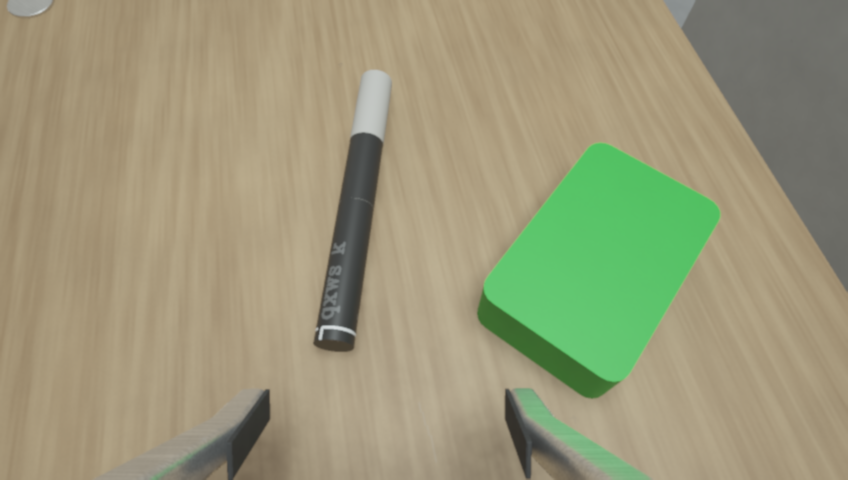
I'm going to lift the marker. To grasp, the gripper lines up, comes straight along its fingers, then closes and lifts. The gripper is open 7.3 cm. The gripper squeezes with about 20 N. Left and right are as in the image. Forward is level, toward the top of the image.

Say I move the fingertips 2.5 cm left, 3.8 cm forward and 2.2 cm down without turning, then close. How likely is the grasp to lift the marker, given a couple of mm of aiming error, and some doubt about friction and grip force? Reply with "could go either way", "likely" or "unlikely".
unlikely

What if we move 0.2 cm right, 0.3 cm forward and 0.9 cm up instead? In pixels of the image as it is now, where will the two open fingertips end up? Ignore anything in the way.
(271, 387) and (514, 386)
